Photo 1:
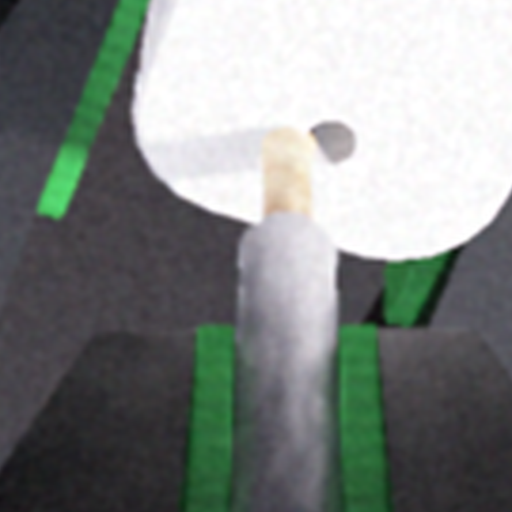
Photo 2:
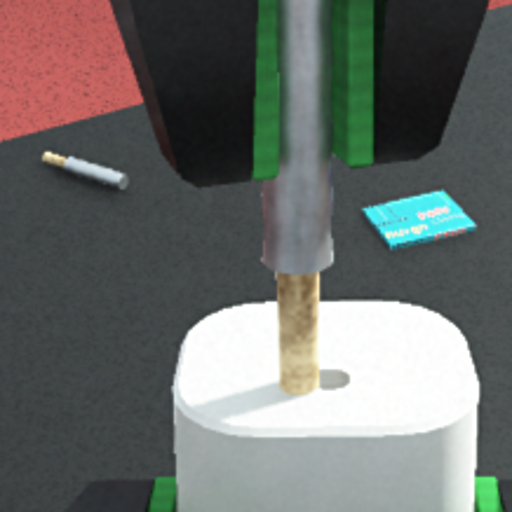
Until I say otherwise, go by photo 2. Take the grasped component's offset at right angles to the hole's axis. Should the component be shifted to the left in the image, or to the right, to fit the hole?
It should be shifted to the right.
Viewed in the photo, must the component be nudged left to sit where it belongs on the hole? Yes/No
No
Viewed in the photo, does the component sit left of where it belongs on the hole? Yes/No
Yes
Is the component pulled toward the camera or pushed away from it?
pulled
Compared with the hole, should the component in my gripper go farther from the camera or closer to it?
It should go farther from the camera.
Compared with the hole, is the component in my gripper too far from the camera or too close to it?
It's too close to the camera.
